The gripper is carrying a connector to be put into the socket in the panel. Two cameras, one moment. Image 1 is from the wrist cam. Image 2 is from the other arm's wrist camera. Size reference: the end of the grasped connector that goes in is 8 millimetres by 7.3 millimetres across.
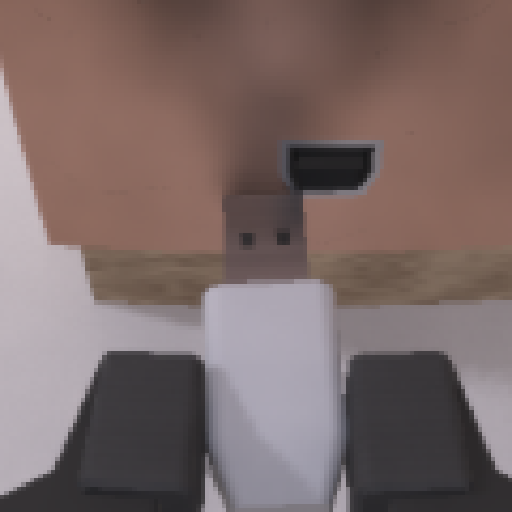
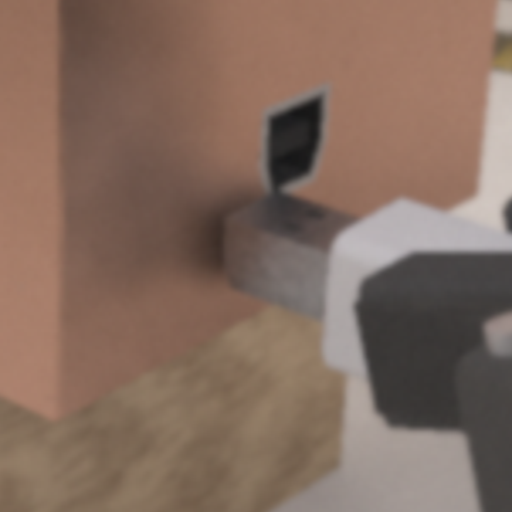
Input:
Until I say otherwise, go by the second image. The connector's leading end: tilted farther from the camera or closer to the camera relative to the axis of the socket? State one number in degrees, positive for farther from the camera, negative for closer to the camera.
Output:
-3

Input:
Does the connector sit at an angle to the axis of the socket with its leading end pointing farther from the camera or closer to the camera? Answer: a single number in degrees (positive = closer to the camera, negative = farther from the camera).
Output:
+3

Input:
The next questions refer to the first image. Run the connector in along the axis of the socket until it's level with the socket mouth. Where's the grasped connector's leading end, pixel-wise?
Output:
(262, 209)

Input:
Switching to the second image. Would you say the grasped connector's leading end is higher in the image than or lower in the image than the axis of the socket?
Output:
Lower

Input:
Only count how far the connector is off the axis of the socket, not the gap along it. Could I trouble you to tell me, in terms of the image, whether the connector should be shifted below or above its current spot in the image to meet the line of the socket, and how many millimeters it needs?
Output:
Above, 9.5 mm

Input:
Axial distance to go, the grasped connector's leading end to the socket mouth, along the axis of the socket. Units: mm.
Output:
0.4 mm

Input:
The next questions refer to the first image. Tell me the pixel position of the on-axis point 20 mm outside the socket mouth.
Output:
(336, 344)

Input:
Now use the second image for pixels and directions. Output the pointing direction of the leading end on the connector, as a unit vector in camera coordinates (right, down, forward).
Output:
[-0.82, -0.29, 0.49]

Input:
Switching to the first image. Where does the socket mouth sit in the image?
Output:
(330, 168)

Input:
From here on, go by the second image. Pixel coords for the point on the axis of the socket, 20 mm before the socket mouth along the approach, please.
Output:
(481, 207)

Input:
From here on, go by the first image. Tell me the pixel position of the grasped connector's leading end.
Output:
(262, 212)

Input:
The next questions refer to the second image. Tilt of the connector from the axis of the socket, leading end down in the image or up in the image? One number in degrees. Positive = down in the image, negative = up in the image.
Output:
+1

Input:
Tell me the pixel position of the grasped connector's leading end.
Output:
(247, 240)

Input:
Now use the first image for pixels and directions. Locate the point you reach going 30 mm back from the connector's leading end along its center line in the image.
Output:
(279, 480)

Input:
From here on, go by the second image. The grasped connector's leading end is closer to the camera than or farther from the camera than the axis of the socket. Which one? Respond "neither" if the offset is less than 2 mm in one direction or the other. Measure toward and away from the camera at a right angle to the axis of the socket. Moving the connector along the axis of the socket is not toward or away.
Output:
Closer

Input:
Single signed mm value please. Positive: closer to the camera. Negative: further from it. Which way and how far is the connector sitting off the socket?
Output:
2.5

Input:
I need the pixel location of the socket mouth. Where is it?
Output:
(294, 143)

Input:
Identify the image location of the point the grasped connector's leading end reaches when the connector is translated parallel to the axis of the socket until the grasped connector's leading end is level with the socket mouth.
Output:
(244, 238)

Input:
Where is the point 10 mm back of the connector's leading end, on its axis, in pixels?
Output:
(341, 273)
